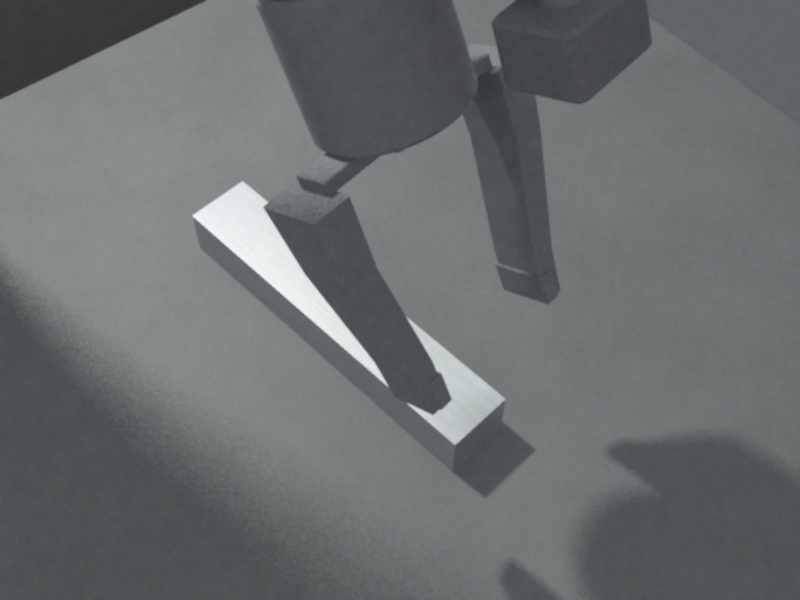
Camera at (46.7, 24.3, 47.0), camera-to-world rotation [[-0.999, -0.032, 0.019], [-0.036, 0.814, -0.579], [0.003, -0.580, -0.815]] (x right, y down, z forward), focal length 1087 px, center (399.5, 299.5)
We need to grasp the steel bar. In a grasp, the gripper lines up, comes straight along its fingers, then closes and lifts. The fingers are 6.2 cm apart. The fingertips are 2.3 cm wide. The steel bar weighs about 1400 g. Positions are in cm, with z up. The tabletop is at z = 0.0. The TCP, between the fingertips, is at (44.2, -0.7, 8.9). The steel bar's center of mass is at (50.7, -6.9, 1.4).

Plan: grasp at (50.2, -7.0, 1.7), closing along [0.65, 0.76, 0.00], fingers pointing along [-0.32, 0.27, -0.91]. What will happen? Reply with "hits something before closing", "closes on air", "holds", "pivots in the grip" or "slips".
holds
